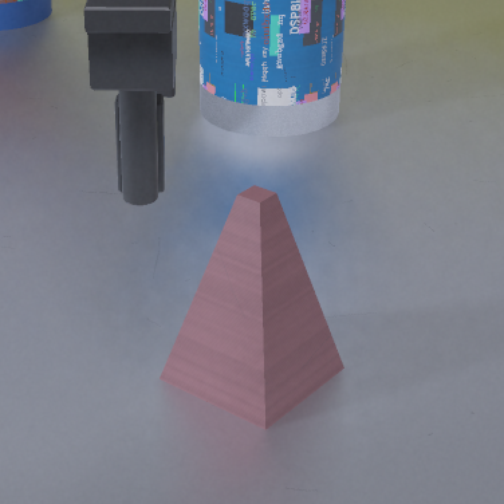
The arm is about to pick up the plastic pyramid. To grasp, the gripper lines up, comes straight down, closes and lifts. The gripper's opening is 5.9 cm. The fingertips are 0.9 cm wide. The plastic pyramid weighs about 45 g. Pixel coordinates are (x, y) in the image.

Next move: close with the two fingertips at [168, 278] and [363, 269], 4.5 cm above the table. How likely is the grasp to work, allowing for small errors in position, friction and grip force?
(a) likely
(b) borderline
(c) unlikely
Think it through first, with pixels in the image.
Way in: clear.
The fingers overlap it by 1.5 cm from their tips.
They meet a corner or a slope.
That's too steep for friction to hold.
Answer: c
